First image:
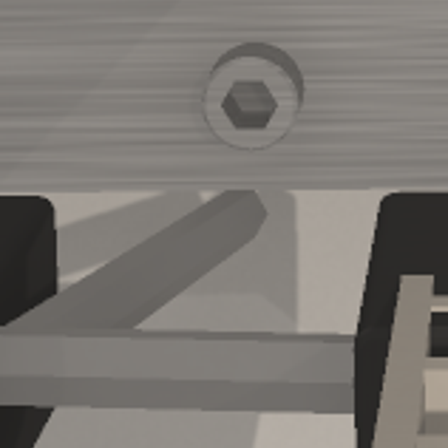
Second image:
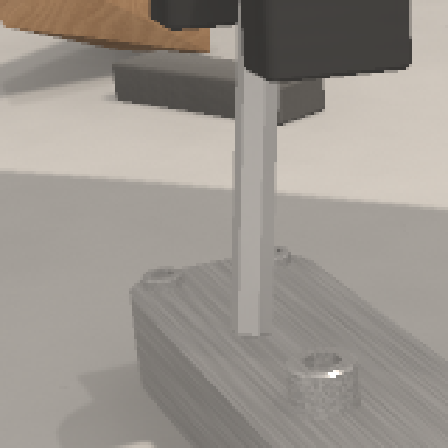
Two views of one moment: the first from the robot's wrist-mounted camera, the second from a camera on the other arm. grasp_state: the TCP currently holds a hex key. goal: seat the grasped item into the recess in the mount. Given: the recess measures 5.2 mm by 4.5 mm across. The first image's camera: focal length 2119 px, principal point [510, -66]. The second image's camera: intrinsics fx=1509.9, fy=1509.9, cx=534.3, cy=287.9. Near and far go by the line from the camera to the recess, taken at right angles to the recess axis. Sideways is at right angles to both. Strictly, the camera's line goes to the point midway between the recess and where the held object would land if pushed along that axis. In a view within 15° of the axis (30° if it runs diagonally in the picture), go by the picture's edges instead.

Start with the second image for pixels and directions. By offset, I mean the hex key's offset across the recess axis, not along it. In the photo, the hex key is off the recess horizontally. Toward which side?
The left side

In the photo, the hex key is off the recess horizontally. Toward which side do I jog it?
The right side

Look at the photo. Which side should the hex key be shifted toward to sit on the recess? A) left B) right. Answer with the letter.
B

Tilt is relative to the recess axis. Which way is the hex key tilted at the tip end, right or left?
Left

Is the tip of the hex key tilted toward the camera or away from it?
toward

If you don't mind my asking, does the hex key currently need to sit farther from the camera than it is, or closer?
farther

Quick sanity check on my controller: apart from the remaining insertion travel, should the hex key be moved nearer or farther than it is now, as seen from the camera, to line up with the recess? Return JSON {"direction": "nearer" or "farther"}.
{"direction": "farther"}

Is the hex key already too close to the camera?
Yes
